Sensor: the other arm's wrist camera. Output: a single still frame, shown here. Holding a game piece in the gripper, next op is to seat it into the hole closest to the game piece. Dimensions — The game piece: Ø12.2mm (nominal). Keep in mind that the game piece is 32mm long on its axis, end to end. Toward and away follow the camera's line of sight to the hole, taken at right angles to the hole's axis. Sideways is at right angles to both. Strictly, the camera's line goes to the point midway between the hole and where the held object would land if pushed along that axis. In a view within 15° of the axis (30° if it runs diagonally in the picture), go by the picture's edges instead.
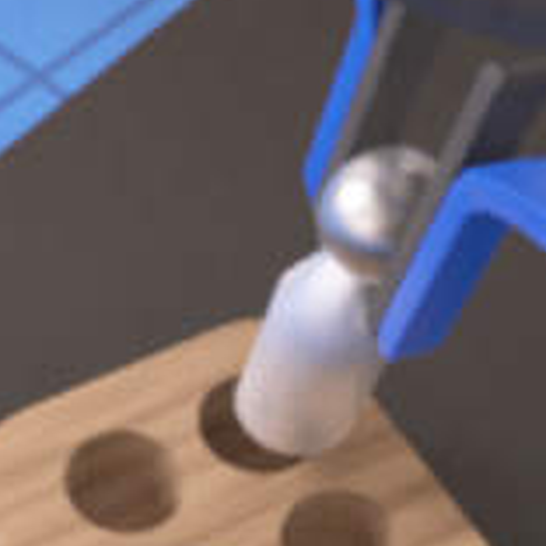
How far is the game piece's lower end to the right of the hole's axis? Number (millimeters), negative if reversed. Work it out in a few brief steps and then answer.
Leading end at (292, 410), hole at (256, 423)
Gap along the axis ≈ 2.7 mm
Pushed straight in, it lands at (285, 425)
Its miss has a component of 27.5 px right
Scale that way ≈ 9.52 px/mm
Offset = 27.5 / 9.52 = 2.9 mm
Answer: 2.9
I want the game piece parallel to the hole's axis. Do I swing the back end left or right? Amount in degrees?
Left, 1°
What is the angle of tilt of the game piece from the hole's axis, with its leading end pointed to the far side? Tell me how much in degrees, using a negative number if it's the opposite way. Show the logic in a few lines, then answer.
If it were straight, the game piece would be seen about 38° from end-on
It's seen about 41° from end-on
Its back end leans 41 - 38 = 3° to the far side, so its leading end points to the near side
Answer: -3
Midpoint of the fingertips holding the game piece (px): (363, 269)
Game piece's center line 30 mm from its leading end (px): (398, 187)
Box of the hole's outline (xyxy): [197, 374, 316, 473]
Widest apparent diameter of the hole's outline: 121 px
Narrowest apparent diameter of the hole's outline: 97 px
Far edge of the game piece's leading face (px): (308, 371)
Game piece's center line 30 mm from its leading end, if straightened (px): (387, 193)
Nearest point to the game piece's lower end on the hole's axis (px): (262, 408)
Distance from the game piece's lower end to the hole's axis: 3.1 mm
